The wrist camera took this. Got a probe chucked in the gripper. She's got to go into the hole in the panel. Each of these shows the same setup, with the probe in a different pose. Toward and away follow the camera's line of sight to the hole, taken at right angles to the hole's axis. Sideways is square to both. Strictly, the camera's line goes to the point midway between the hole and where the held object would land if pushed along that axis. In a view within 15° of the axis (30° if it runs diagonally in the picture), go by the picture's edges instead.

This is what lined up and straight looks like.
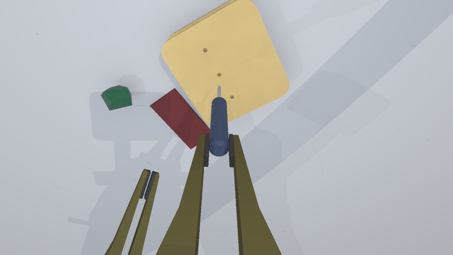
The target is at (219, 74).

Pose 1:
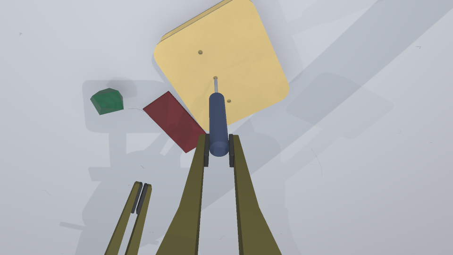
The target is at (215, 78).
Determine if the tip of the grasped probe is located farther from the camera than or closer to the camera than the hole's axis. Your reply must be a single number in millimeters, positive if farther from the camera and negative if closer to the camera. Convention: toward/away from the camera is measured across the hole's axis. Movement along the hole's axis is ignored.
-4.2
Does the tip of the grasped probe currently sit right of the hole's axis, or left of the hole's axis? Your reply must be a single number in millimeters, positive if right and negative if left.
0.1
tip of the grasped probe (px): (215, 78)
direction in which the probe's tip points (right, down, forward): [-0.06, -0.58, 0.81]
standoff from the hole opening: 10.3 mm

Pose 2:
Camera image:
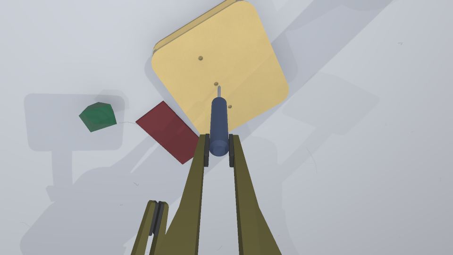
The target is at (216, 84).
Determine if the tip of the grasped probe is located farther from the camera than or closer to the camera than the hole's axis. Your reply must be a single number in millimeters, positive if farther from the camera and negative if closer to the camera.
1.2
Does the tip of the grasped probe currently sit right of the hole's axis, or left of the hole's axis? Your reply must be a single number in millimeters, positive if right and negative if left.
1.7
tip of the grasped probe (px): (219, 85)
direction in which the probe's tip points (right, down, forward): [-0.02, -0.51, 0.86]
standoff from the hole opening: 1.8 mm

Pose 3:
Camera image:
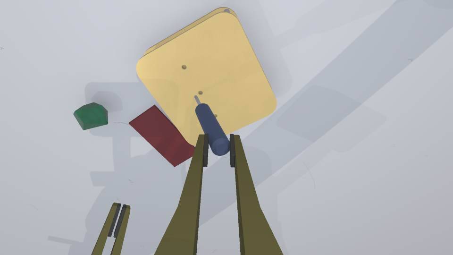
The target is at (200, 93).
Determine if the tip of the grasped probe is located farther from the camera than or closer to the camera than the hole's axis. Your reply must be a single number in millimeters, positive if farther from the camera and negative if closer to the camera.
1.9
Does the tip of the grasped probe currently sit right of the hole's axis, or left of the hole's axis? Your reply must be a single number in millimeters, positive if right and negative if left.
-3.8
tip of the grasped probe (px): (195, 95)
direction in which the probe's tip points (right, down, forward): [-0.26, -0.42, 0.87]
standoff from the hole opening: 1.7 mm

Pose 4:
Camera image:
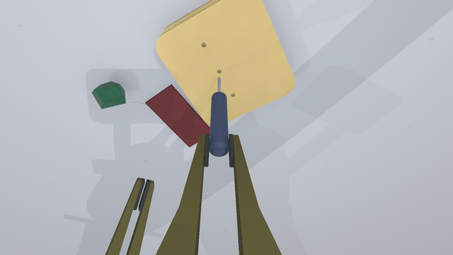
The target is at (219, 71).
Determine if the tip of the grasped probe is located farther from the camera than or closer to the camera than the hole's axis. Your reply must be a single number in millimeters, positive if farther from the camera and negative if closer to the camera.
1.0
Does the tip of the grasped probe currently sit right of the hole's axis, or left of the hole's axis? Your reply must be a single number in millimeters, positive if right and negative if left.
-0.1
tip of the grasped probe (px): (219, 77)
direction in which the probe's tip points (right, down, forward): [-0.02, -0.59, 0.81]
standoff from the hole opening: 7.5 mm

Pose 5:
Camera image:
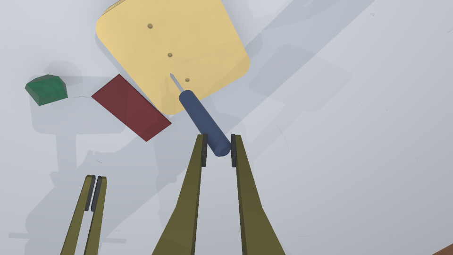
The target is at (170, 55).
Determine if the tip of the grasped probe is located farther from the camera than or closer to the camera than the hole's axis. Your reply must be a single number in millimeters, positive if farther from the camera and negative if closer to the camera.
9.2
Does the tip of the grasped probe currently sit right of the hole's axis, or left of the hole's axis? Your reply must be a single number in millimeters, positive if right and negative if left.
-0.6
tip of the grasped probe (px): (170, 73)
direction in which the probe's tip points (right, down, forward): [-0.46, -0.60, 0.66]
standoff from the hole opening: 11.0 mm

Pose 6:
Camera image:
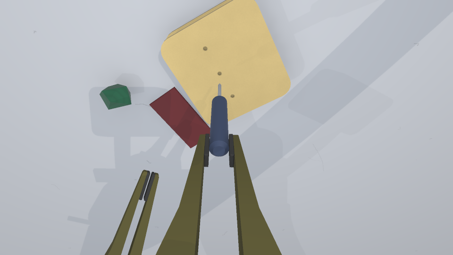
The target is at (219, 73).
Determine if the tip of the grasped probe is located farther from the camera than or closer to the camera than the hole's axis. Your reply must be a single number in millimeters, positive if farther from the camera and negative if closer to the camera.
0.0
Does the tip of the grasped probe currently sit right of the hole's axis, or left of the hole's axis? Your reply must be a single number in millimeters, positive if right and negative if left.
0.1
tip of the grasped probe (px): (219, 83)
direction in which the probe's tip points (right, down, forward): [-0.02, -0.53, 0.85]
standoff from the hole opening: 20.7 mm

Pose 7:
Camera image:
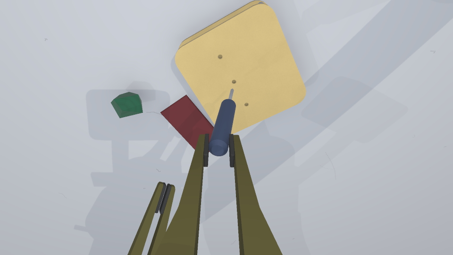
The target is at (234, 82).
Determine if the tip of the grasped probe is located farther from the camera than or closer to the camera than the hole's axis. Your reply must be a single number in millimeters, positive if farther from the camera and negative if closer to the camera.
-0.2
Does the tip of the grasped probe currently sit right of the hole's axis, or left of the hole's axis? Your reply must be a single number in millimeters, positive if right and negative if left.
-1.7
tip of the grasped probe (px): (232, 88)
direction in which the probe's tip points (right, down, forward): [0.11, -0.48, 0.87]
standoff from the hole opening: 13.7 mm
